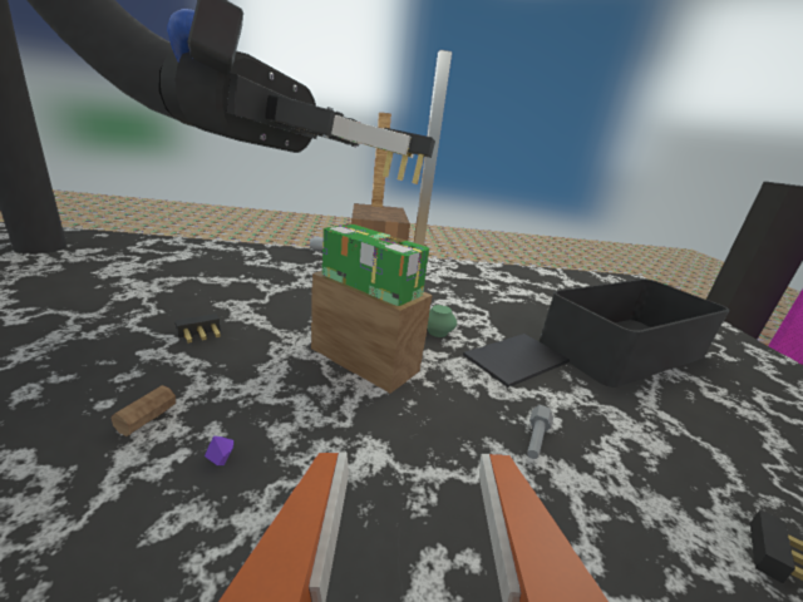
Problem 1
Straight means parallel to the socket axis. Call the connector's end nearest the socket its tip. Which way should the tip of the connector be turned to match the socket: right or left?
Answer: Right

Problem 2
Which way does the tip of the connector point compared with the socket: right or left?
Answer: Left

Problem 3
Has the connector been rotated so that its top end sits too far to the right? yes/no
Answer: yes

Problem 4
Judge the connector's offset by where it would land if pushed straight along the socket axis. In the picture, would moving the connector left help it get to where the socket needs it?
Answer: No

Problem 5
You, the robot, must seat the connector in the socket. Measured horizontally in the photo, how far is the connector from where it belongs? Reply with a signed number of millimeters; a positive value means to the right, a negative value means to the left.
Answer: -5 mm

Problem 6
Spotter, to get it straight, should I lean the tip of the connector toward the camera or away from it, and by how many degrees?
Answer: Away from the camera, 9°

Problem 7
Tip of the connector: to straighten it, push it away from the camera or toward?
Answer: Away
